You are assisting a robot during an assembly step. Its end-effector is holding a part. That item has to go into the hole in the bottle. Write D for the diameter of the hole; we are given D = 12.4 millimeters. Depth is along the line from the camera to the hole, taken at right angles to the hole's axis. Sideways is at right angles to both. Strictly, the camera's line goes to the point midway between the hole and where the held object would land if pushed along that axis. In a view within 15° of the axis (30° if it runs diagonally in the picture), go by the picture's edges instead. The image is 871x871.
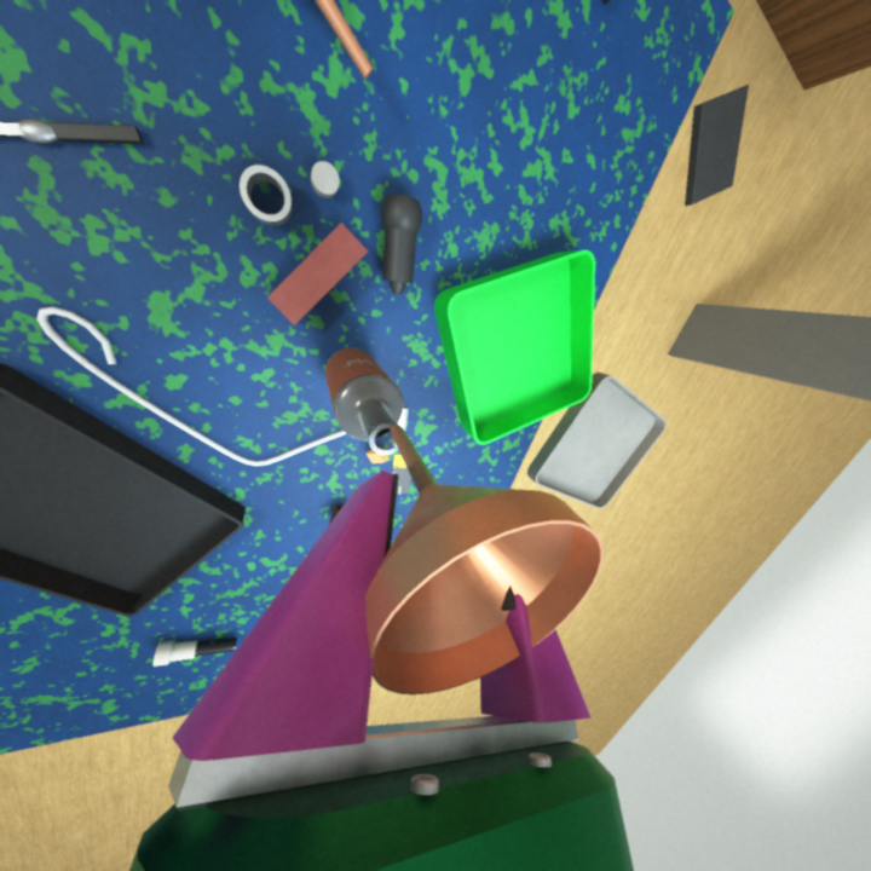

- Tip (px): (396, 430)
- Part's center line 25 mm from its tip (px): (412, 458)
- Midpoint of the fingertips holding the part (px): (441, 504)
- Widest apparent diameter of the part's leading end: 13 px
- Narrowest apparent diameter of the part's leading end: 11 px
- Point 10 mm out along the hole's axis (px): (392, 449)
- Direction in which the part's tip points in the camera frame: [-0.36, -0.49, 0.79]
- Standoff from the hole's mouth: 1.7 mm
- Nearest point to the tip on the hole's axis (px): (387, 441)
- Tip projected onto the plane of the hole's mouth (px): (395, 428)
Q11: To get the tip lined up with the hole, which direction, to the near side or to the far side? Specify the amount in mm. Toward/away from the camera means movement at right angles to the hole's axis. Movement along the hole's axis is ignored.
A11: 2.9 mm to the far side
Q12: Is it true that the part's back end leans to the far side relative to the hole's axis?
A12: Yes
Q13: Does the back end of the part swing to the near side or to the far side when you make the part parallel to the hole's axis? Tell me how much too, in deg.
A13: 4° to the near side
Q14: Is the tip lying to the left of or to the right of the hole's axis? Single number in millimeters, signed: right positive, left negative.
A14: +6.3
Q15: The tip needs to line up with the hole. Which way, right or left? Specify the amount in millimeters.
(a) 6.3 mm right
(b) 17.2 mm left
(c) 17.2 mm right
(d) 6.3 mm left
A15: d
